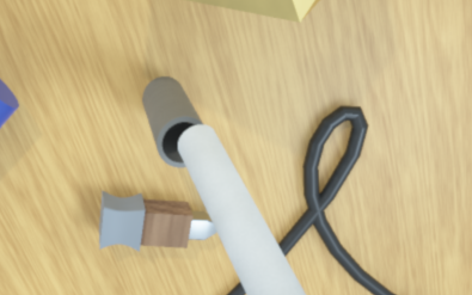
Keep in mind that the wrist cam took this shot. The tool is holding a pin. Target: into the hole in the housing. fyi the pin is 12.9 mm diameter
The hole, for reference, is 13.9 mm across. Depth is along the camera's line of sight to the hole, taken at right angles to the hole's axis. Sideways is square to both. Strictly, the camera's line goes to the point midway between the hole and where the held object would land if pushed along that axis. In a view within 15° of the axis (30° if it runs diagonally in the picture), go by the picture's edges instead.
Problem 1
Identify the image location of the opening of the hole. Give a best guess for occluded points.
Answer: (182, 142)
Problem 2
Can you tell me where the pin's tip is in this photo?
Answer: (195, 139)
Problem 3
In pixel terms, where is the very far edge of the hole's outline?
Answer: (191, 160)
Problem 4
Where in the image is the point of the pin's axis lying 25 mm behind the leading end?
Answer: (219, 186)
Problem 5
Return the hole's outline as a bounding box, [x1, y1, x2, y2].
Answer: [162, 121, 203, 162]
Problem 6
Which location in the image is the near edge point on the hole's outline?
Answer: (174, 124)
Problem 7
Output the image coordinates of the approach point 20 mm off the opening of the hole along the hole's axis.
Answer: (192, 163)
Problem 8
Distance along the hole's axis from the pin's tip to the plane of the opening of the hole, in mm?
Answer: 1.7 mm
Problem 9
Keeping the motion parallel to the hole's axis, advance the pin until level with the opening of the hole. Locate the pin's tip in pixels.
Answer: (194, 137)
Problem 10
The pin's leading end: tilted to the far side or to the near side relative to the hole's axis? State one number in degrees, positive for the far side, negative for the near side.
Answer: -19
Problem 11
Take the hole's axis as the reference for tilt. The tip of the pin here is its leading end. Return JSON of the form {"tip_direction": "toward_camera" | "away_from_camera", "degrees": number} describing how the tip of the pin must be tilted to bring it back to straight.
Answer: {"tip_direction": "away_from_camera", "degrees": 19}
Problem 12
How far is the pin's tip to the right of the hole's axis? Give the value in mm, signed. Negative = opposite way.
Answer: 4.1
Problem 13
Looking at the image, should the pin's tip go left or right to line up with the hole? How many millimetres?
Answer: 4.1 mm left
